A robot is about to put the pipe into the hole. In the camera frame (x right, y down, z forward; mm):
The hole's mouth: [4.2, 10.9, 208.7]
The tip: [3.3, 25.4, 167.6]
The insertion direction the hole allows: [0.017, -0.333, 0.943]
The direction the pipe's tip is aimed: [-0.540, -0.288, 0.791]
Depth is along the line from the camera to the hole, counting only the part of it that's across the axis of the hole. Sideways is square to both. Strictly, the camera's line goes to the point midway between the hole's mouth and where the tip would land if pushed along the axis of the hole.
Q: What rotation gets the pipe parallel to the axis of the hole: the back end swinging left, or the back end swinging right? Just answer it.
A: left

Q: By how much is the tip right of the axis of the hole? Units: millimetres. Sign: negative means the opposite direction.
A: -0.1

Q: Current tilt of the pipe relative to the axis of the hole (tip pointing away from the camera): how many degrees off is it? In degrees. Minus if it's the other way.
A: -1
